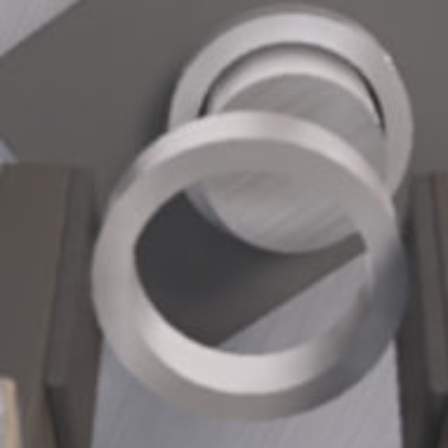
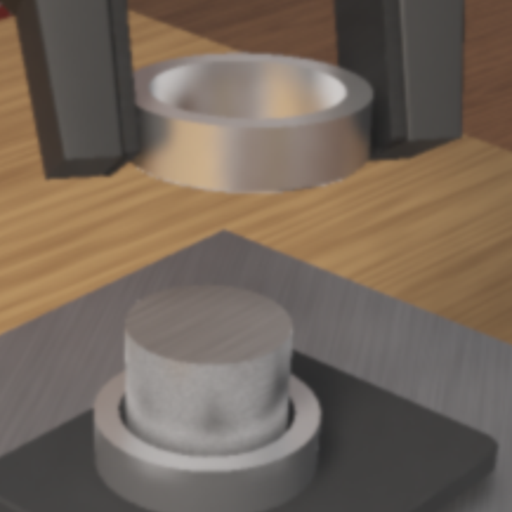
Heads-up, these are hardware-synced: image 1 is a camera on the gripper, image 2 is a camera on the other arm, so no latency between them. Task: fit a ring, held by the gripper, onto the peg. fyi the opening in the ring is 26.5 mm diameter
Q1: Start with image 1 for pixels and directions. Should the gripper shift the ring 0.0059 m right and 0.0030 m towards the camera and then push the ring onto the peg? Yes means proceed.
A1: No. Swing the ring's rear end 4 degrees towards the camera, pivoting on its leading end. Then make that move, and guide it straight on.
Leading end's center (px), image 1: (250, 253)
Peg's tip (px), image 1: (294, 164)
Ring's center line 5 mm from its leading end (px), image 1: (250, 272)
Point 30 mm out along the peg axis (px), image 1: (303, 243)
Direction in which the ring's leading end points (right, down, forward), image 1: [0.00, -0.41, 0.91]
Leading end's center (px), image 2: (246, 151)
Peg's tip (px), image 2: (208, 323)
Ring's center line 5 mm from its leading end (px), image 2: (247, 114)
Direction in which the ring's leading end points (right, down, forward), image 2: [-0.02, 0.83, 0.56]
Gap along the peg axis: 0.0240 m
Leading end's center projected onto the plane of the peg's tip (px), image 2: (241, 308)
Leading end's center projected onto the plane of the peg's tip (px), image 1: (249, 189)
